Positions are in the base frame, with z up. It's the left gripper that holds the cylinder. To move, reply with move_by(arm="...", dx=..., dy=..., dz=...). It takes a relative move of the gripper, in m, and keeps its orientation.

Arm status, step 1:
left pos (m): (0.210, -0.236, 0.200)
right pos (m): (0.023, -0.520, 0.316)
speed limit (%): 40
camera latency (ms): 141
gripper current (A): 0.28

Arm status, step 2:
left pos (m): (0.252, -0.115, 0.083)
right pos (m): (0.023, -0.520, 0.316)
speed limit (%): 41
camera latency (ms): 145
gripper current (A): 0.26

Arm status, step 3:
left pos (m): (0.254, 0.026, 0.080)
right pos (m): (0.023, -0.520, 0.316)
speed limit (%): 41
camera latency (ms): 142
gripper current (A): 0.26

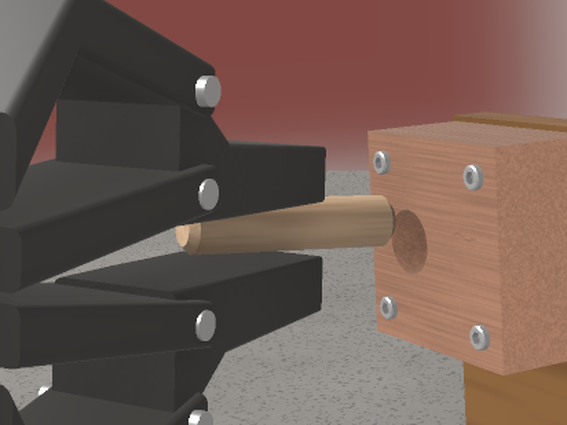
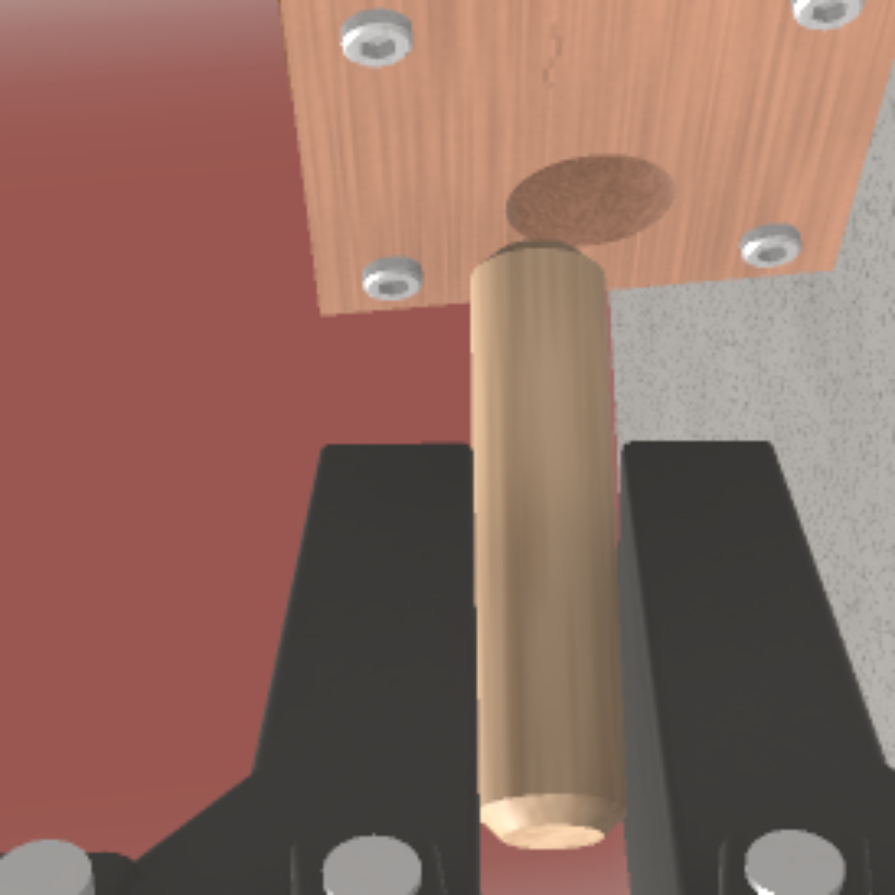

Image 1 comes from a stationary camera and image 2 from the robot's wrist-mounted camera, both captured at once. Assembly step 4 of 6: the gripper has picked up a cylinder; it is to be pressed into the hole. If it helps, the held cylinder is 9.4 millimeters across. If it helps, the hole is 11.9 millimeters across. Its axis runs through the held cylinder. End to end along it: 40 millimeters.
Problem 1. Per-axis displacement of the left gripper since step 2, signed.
(0.002, 0.141, -0.003)

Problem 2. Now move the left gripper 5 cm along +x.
move_by(arm="left", dx=0.050, dy=0.000, dz=0.000)
